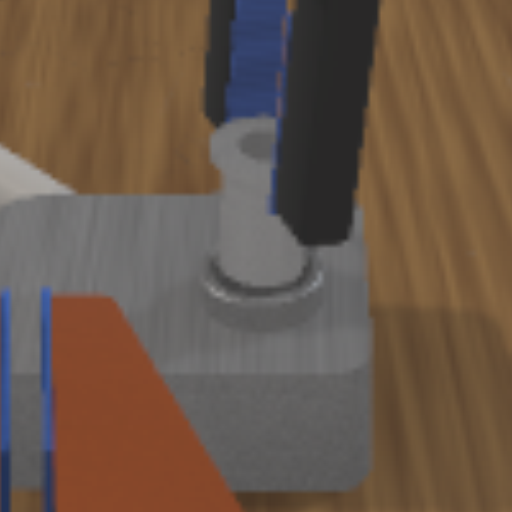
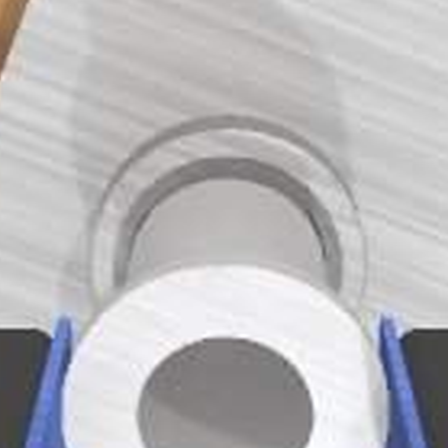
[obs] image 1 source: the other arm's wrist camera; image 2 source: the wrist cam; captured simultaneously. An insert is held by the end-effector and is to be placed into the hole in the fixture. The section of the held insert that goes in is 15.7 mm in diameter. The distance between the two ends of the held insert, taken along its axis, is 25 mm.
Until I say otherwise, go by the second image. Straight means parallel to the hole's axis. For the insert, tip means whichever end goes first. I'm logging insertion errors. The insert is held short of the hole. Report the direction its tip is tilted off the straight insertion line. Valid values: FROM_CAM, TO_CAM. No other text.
TO_CAM
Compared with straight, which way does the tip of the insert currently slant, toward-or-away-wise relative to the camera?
Toward the camera
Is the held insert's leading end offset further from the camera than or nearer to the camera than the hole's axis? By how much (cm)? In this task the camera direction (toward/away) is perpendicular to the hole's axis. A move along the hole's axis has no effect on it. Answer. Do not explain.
0.01 cm nearer
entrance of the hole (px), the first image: (261, 266)
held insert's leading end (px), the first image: (260, 262)
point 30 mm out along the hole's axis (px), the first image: (256, 126)
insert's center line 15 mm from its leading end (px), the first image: (266, 193)
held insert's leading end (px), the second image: (226, 270)
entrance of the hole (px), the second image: (227, 268)
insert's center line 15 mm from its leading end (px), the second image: (226, 351)
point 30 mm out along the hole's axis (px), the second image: (228, 408)
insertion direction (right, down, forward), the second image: [0.00, -0.24, 0.97]
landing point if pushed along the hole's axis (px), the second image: (226, 267)
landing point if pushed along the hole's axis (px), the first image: (260, 266)
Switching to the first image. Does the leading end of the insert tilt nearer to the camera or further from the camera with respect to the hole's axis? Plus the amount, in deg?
2 degrees nearer
